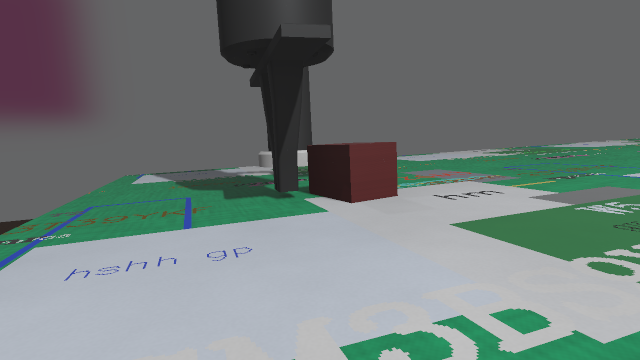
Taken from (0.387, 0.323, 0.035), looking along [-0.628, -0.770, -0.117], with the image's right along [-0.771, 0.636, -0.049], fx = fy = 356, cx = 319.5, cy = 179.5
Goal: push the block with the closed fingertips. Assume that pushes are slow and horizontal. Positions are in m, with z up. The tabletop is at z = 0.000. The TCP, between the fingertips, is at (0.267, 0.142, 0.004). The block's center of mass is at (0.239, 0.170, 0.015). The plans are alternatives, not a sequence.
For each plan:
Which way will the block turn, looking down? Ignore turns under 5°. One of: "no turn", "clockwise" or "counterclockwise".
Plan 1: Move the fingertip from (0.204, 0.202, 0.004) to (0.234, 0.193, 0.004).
clockwise
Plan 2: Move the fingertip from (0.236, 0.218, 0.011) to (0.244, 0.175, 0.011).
clockwise
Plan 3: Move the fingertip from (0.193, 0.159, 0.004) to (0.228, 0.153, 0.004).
counterclockwise
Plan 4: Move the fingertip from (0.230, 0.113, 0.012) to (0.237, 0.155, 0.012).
no turn
